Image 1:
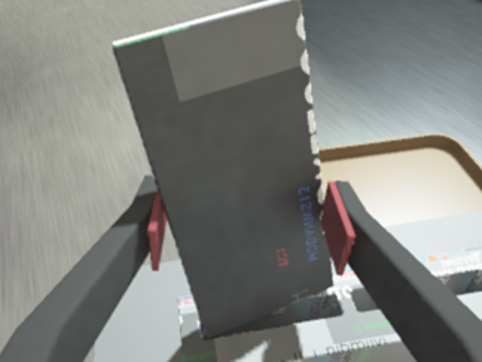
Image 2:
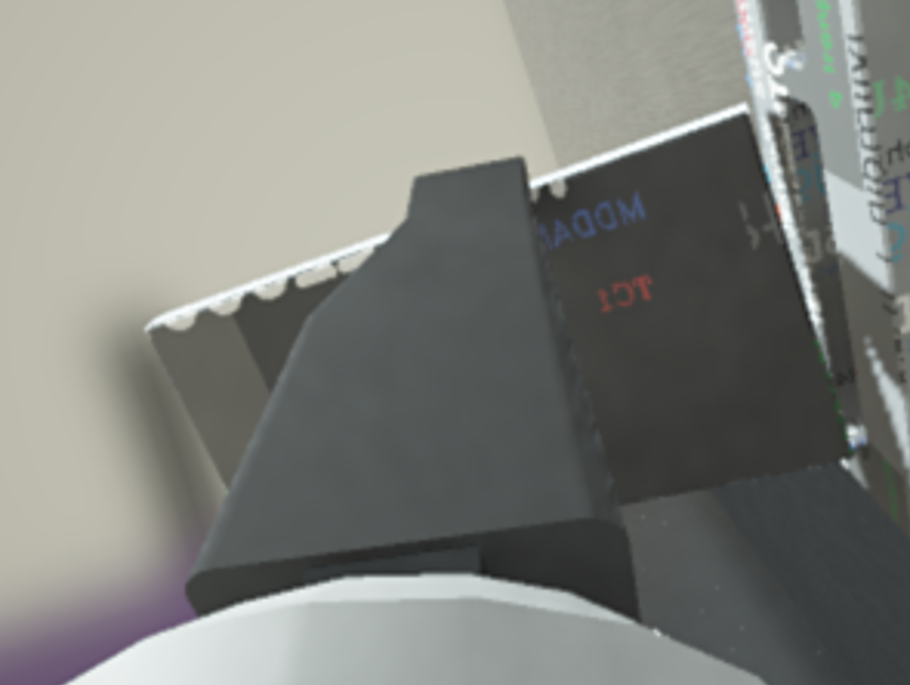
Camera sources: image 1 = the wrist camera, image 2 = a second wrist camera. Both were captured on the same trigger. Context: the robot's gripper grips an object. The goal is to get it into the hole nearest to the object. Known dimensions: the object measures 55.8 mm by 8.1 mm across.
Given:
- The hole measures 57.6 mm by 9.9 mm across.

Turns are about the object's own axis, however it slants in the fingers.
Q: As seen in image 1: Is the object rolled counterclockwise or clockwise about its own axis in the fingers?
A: Counterclockwise
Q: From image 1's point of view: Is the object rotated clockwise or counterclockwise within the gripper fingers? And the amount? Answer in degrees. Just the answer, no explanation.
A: 17.7 degrees counterclockwise
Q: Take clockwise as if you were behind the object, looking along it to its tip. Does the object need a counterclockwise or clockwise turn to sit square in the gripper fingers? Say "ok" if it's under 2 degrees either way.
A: Clockwise
